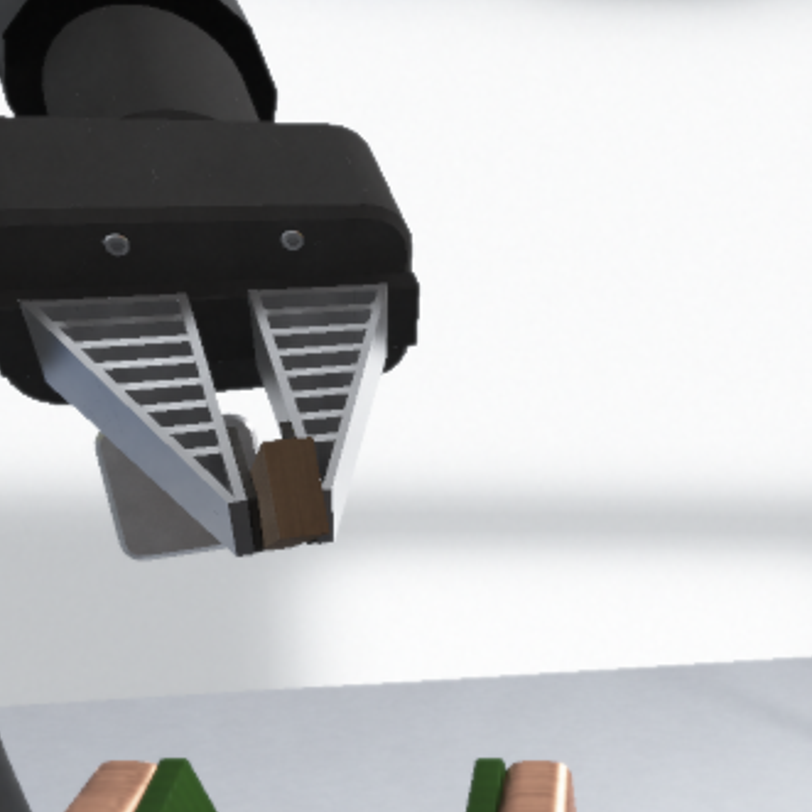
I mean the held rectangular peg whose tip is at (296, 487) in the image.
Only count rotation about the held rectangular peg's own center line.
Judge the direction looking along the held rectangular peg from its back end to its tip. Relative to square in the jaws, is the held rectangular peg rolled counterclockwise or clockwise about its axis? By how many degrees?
Counterclockwise, 2.4°
